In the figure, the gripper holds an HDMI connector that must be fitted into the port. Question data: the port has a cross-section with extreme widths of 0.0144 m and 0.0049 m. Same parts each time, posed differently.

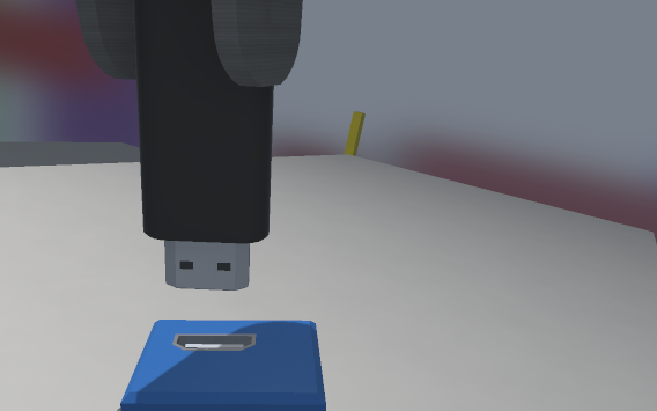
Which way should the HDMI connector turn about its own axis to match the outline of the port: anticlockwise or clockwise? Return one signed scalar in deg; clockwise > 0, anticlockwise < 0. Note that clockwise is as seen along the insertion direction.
-1
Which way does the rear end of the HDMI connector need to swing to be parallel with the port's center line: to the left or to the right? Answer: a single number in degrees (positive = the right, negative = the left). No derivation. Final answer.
-2
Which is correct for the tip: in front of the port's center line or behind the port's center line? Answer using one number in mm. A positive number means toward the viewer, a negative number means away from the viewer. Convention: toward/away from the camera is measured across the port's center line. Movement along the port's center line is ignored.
8

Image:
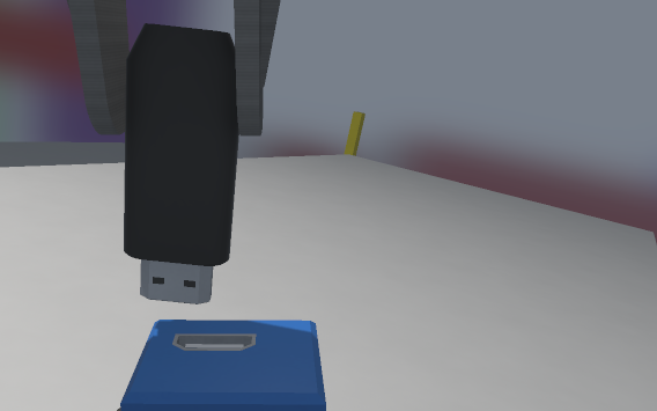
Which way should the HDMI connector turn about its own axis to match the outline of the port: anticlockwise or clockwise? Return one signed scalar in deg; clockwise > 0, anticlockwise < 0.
-1
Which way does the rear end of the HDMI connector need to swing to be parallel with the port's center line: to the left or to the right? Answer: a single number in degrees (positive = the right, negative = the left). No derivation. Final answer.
-6
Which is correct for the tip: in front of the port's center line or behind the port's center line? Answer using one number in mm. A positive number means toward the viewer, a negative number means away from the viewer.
-9

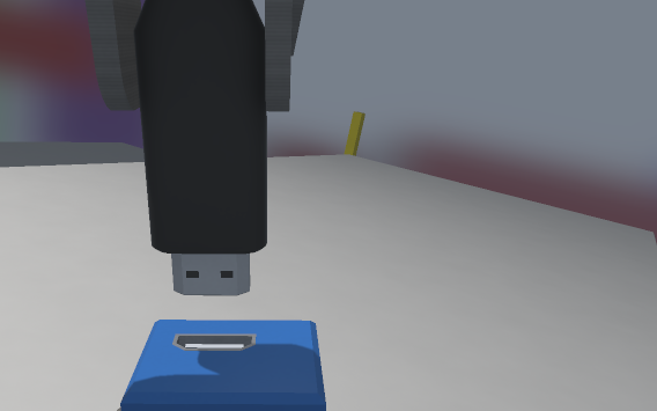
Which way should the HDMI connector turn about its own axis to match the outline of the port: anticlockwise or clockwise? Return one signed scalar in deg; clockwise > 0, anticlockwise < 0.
0
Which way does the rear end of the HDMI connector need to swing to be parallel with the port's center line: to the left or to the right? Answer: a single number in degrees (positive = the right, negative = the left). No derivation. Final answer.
0
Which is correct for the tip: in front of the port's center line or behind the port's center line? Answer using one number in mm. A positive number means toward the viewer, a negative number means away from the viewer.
0

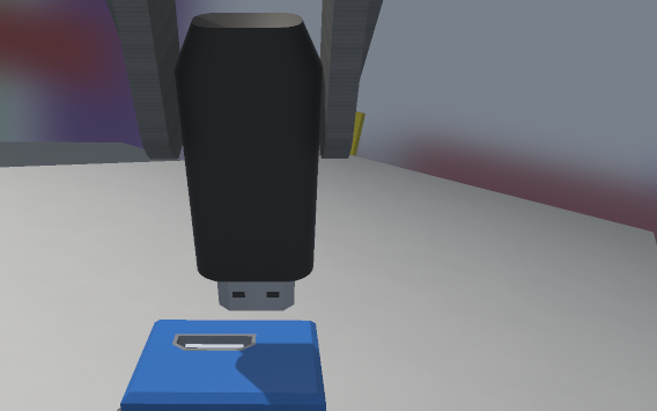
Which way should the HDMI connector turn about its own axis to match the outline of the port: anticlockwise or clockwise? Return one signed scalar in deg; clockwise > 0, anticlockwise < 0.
0
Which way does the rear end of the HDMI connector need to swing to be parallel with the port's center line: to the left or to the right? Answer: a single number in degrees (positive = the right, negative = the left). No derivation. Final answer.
2
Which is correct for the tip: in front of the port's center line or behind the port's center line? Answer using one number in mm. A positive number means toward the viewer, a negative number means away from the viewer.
1

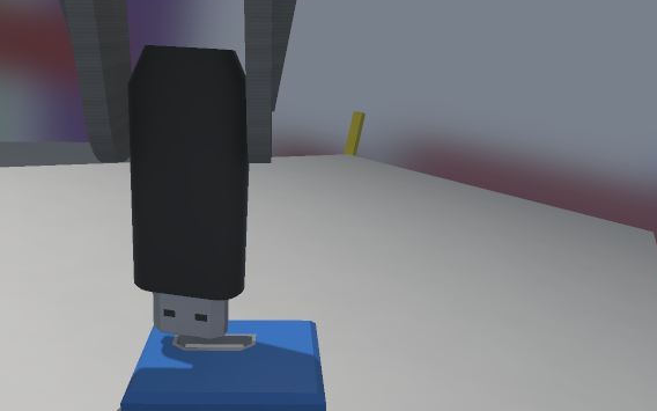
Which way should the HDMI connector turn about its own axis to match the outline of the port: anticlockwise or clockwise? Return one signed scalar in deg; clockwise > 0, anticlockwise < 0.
-12
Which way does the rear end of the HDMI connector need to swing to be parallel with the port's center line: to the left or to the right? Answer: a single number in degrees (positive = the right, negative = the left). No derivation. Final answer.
-3
